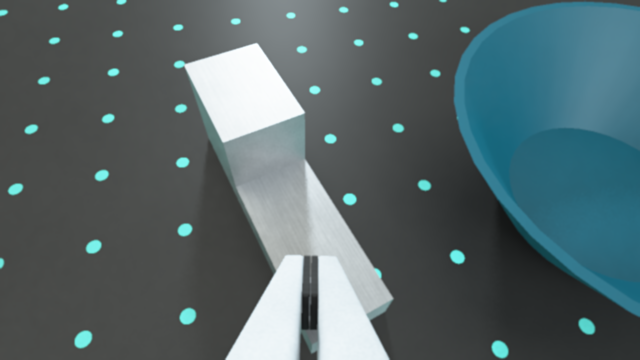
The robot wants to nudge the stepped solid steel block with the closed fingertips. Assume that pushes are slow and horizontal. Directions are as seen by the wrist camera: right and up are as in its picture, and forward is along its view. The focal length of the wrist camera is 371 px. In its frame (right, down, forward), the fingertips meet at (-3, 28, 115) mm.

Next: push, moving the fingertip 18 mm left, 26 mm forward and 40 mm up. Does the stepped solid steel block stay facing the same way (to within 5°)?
Yes

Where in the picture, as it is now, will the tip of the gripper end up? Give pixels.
(264, 149)

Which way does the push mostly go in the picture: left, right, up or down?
up

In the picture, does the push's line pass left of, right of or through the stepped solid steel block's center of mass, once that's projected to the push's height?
Through it
